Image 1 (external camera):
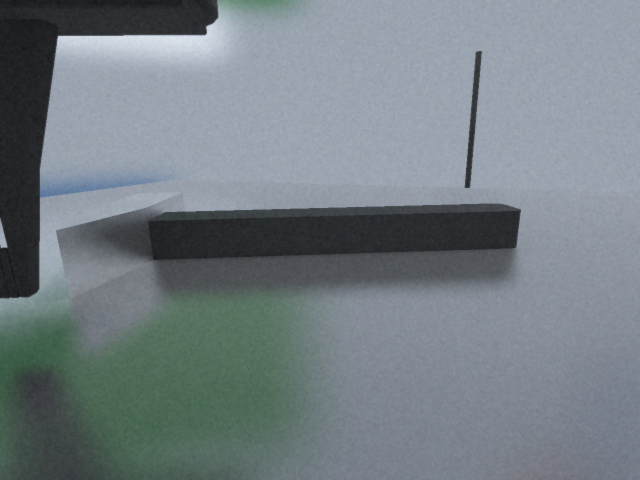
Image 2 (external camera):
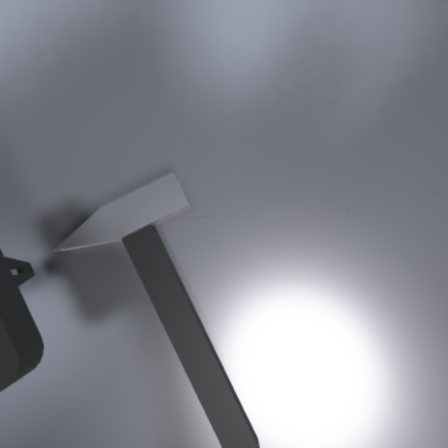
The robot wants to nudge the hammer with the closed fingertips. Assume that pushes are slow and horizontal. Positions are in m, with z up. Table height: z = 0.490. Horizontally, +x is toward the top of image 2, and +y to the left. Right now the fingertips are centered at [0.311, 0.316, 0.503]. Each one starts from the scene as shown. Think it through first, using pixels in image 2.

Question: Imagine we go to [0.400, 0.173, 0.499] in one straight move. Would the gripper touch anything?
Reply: Path of the gripper's tip: [30, 269] to [214, 157]
Height above the table: 0.013 m to 0.009 m
After 0.025 m, a finger hits the hammer at [53, 250].
Answer: Yes

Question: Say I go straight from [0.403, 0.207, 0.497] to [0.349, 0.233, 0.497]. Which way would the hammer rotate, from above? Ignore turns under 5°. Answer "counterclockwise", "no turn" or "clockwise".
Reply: Center of mass: [140, 228]
Path: [173, 154] to [140, 221]
Looking along the push, its line passes 0.004 m right of the center of mass.
The fingertip meets that side 52° from head-on, so it slides along it, and the force ends up left of the center of mass.
That turns it clockwise.
Answer: clockwise

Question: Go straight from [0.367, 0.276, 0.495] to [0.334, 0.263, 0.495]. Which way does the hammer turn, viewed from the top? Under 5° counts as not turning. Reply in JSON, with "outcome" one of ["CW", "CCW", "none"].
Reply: Center of mass: [140, 228]
Path: [87, 200] to [101, 240]
Looking along the push, its line passes 0.034 m right of the center of mass.
Pushing on the right turns it counterclockwise.
Answer: {"outcome": "CCW"}
